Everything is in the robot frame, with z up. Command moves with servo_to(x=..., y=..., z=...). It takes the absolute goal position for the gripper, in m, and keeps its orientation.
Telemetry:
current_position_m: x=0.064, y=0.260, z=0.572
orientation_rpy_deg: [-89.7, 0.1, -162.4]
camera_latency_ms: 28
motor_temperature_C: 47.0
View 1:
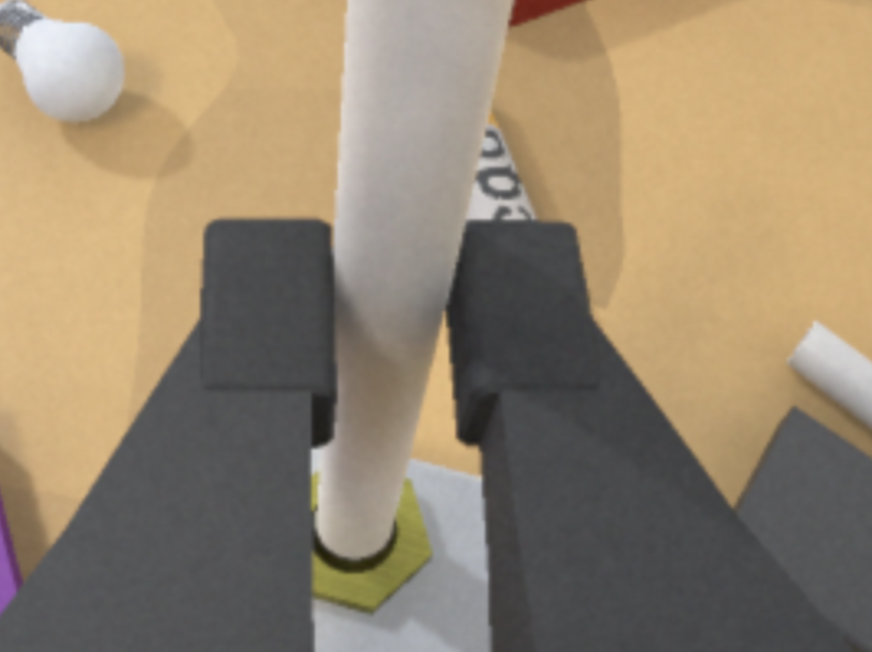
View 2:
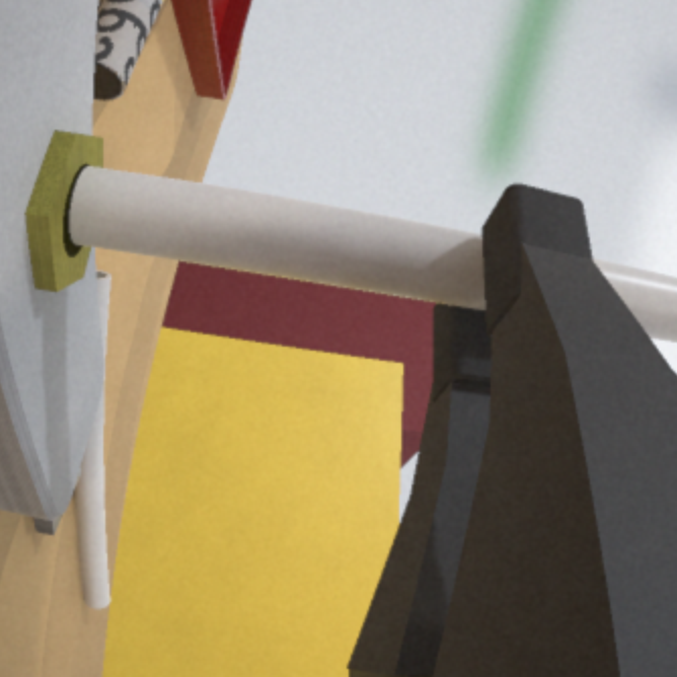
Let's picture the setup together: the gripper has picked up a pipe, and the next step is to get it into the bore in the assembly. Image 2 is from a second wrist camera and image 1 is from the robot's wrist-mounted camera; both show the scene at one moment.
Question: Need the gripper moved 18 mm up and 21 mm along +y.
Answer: servo_to(x=0.064, y=0.281, z=0.590)
